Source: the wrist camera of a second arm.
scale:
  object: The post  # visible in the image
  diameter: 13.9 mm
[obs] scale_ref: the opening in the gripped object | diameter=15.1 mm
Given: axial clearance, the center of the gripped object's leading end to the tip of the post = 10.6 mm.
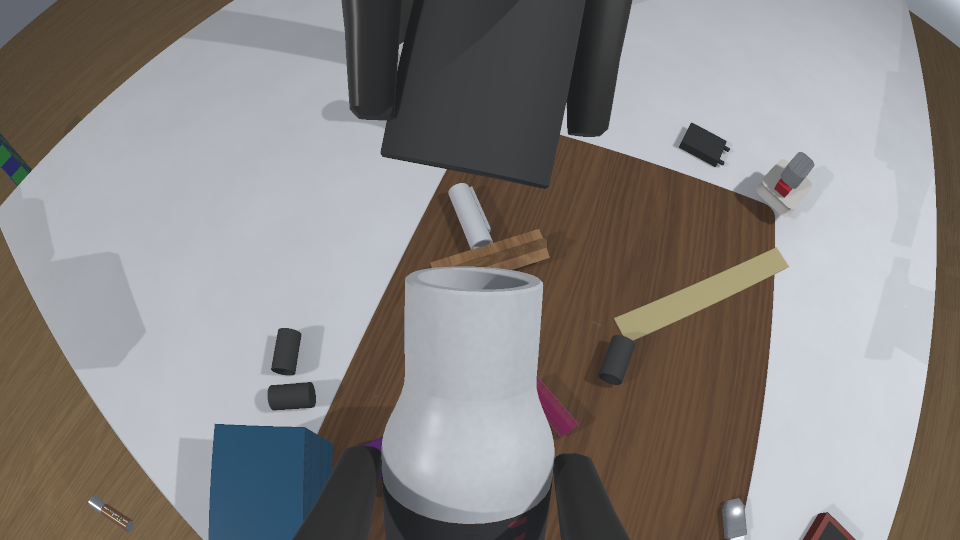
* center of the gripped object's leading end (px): (464, 172)
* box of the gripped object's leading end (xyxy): [380, 156, 548, 189]
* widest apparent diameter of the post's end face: 138 px
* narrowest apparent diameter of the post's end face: 26 px
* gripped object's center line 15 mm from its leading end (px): (492, 36)
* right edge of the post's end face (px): (542, 279)
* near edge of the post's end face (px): (474, 292)
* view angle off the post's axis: 79.4°
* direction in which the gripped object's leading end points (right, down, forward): [-0.20, 0.96, 0.19]
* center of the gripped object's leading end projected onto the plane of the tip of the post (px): (460, 271)
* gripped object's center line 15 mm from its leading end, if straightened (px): (469, 34)
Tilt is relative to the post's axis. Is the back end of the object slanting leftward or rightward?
It slants rightward.
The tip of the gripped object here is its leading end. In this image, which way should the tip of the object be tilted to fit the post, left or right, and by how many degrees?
Right, 9.3 degrees
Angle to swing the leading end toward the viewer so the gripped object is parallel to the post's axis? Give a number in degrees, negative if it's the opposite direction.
1.0
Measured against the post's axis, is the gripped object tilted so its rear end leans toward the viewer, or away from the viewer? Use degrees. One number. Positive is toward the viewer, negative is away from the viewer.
1.0
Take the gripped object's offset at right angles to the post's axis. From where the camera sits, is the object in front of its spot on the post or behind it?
behind
